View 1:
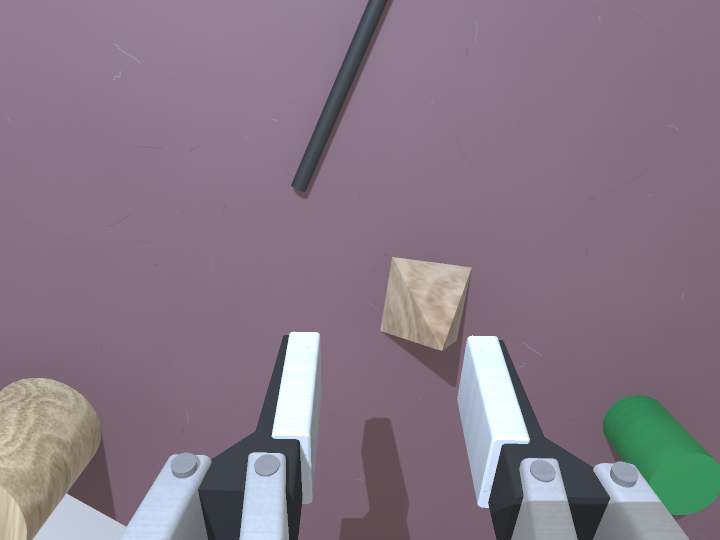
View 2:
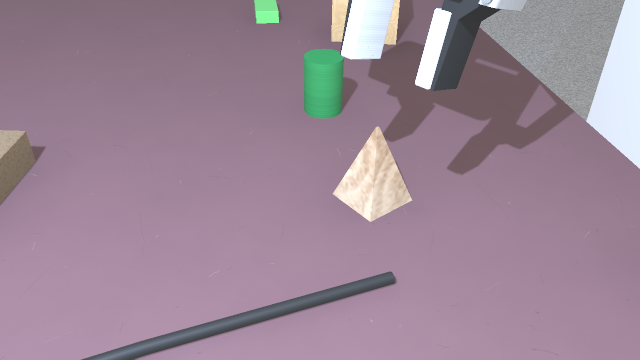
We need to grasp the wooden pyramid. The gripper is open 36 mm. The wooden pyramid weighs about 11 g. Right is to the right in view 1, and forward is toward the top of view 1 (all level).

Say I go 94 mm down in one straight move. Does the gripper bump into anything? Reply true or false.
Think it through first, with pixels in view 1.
Path of the gripper's tip: (391, 367) to (378, 261)
Height above the table: 90 mm to -4 mm
After 51 mm, a finger hits the wooden pyramid at (436, 326).
Answer: true
